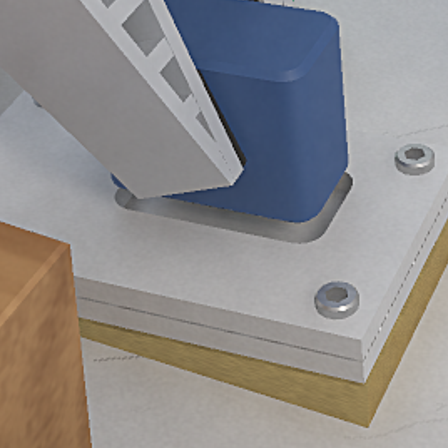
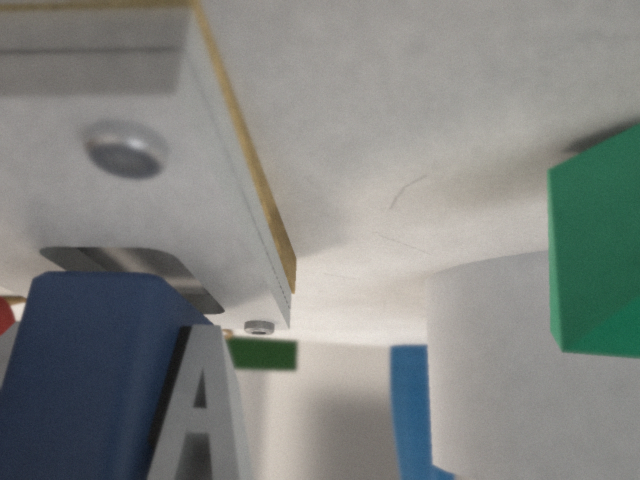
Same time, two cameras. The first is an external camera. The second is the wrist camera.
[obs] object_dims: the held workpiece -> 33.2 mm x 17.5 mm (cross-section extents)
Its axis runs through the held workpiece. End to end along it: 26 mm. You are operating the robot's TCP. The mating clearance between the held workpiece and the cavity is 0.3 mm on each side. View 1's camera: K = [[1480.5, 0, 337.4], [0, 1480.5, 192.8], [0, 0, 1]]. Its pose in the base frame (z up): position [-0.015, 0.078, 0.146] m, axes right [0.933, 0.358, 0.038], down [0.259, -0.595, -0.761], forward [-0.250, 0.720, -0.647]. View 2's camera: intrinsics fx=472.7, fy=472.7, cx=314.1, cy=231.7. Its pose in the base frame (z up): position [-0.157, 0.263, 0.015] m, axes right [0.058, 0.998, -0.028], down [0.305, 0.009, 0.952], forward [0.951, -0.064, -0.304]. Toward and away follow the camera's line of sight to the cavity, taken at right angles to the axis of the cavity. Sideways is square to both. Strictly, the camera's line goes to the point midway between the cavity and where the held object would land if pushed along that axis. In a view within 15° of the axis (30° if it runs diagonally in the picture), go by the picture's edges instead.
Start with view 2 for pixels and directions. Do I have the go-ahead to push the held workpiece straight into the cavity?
Yes. It's lined up and straight, so guide it straight in.
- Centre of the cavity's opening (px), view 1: (233, 188)
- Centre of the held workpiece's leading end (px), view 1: (230, 174)
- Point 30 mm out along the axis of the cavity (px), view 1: (211, 17)
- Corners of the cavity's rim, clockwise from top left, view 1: (159, 136), (360, 173), (315, 247), (105, 204)
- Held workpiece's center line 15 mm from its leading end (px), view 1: (219, 91)
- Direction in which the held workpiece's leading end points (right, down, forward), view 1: [0.06, 0.78, 0.62]
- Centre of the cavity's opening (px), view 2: (148, 287)
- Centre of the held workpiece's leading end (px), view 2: (143, 304)
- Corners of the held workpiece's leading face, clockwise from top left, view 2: (34, 270), (156, 272), (218, 328), (135, 326)
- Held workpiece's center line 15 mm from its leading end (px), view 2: (124, 408)
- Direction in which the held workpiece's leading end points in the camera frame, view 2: [0.03, -0.91, 0.40]
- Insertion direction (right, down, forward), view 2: [0.03, -0.92, 0.40]
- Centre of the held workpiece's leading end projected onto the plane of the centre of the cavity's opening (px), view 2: (147, 287)
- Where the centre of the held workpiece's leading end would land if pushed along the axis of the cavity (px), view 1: (232, 189)
